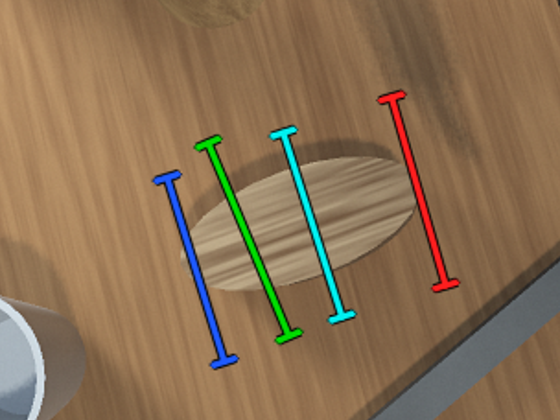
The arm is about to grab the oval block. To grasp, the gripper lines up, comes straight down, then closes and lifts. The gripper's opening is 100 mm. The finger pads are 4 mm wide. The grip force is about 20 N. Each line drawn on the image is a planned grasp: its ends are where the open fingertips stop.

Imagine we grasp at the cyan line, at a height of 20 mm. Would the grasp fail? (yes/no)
no
